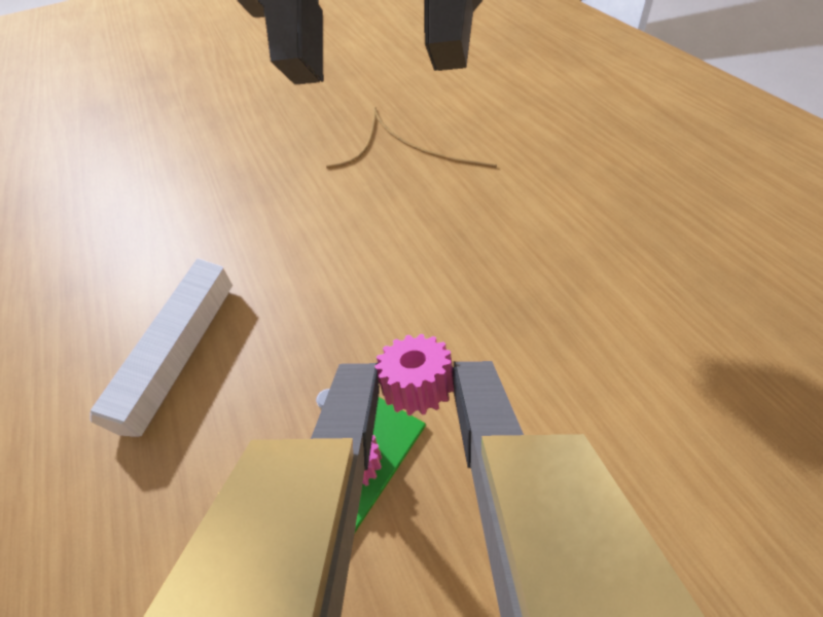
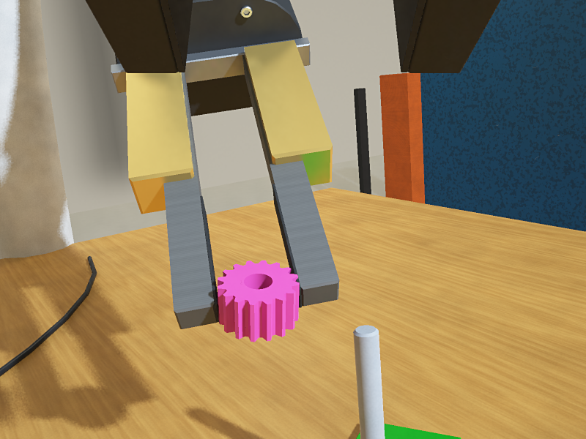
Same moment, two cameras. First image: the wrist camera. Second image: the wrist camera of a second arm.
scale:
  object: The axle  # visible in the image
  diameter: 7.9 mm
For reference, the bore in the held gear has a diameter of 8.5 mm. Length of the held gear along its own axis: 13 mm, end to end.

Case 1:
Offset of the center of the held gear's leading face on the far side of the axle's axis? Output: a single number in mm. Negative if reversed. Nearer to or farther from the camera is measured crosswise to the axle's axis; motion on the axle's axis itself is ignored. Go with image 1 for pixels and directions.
-10.9
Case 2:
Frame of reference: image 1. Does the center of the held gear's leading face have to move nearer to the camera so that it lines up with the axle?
No
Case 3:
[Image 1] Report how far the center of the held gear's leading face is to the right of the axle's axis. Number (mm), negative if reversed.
+30.5
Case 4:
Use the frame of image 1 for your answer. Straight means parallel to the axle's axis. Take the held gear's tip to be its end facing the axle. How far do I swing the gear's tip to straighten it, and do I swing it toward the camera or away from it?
14°, away from the camera
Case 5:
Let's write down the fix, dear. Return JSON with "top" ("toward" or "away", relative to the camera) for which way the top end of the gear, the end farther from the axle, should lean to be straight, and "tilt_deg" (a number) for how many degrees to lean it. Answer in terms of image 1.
{"top": "toward", "tilt_deg": 14}
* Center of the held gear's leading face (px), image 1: [418, 387]
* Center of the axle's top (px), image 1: [327, 397]
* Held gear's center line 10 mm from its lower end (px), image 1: [414, 365]
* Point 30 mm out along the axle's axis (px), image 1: [306, 349]
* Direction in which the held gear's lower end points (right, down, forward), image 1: [0.14, 0.79, 0.60]
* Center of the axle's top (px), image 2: [365, 329]
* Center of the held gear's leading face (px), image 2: [258, 316]
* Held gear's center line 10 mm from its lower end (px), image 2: [258, 289]
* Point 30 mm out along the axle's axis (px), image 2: [359, 236]
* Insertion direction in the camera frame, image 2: [0.09, 0.97, 0.23]
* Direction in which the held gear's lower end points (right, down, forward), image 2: [-0.02, 0.89, 0.45]
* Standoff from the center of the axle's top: 8.2 mm
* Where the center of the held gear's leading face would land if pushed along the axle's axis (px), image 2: [261, 341]
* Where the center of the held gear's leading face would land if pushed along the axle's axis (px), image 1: [419, 399]
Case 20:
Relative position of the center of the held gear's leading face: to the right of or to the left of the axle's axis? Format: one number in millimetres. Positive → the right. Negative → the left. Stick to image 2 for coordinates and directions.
-32.3
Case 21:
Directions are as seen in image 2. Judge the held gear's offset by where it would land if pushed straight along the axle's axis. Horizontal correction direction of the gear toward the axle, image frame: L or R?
R
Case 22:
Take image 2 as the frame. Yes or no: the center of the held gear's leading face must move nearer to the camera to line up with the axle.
No
